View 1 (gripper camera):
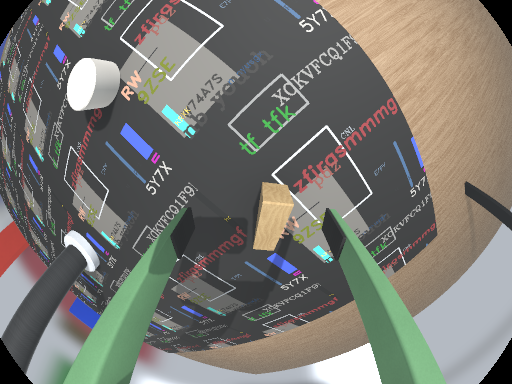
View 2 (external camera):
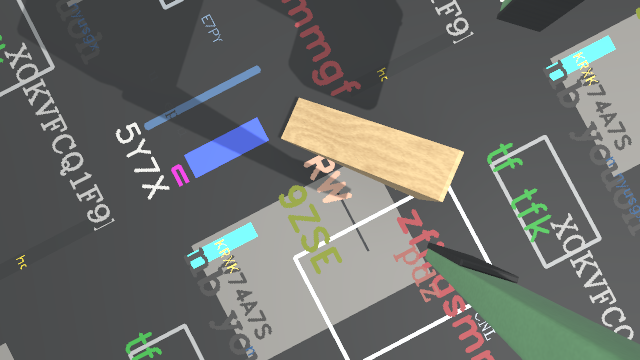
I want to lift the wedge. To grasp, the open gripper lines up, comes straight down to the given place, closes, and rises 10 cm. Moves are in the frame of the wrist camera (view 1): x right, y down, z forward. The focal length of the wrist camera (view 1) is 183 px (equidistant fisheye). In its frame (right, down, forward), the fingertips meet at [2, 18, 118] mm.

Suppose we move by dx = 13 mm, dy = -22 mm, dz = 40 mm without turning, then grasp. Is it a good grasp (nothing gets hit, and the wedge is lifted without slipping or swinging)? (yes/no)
yes
